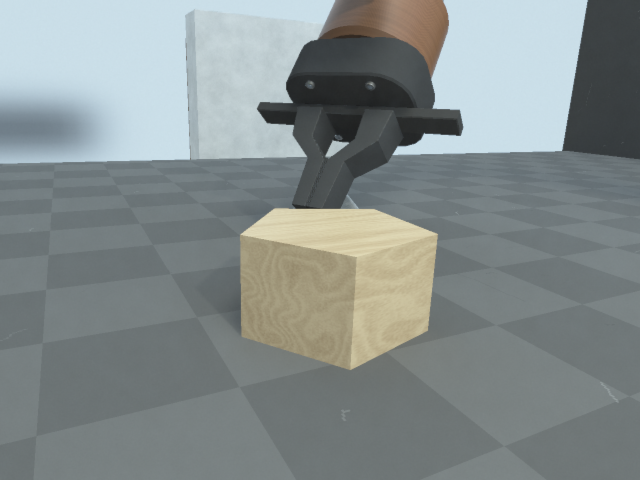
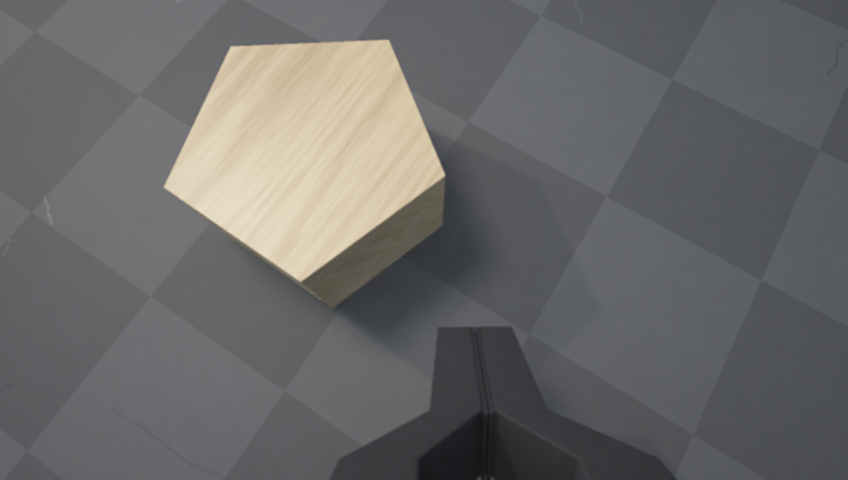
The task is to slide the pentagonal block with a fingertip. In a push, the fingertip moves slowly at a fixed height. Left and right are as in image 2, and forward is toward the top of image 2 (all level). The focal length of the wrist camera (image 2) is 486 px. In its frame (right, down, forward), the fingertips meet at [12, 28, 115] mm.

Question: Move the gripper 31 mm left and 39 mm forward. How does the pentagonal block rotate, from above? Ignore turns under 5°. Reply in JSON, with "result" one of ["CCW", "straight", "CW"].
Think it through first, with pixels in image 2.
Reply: The push goes from [474, 356] to [352, 202].
In image 2, it goes mostly up.
The center of mass is at [322, 172]. Projected to the push's height, it's at [315, 160].
The push's line passes through the center of mass.
Pushing up, through the center of mass, slides it with almost no turn.
Answer: {"result": "straight"}

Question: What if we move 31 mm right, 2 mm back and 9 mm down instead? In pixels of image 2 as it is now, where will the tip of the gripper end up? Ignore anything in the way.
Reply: [593, 366]

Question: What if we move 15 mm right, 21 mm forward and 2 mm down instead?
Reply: [528, 272]
